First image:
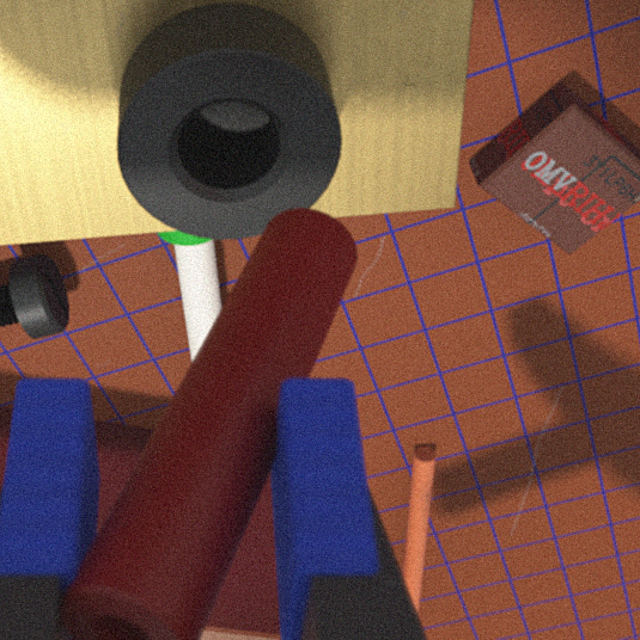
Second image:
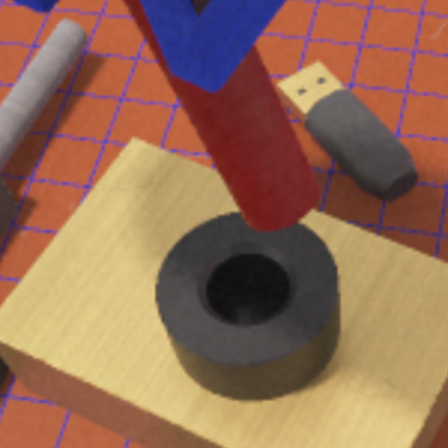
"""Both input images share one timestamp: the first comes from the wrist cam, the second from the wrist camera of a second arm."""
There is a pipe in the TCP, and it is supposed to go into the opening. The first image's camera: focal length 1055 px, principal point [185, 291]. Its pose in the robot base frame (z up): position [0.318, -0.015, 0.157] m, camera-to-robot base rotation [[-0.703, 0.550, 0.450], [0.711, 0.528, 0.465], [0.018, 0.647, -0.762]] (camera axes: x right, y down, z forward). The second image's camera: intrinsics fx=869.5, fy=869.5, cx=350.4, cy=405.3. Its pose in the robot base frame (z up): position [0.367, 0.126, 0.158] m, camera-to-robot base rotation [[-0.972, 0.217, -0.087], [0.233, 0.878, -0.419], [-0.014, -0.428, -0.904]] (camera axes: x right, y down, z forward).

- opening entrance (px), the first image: [229, 152]
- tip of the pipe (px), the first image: [309, 249]
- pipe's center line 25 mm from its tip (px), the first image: [240, 392]
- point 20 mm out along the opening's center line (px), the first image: [237, 243]
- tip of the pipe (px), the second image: [281, 202]
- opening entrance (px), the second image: [246, 283]
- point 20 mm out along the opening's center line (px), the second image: [229, 205]
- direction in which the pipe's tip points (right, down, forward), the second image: [0.32, 0.58, 0.74]
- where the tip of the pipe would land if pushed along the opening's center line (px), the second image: [294, 295]
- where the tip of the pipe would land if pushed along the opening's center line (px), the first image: [290, 138]
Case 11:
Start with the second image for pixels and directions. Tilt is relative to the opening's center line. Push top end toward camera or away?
toward
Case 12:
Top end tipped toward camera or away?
away
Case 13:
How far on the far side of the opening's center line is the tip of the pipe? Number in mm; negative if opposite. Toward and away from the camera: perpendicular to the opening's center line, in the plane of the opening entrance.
-3.9
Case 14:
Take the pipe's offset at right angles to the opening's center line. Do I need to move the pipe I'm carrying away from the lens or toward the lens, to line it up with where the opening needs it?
I need to move it away from the lens.
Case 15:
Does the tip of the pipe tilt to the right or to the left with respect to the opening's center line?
right
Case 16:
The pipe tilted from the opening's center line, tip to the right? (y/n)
yes
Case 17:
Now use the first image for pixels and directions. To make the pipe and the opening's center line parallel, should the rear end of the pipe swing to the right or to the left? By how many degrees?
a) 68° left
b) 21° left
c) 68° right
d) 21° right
d
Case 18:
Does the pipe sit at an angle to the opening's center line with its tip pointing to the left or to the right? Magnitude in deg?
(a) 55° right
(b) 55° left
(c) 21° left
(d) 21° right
d
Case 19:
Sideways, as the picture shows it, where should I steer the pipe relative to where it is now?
Further left
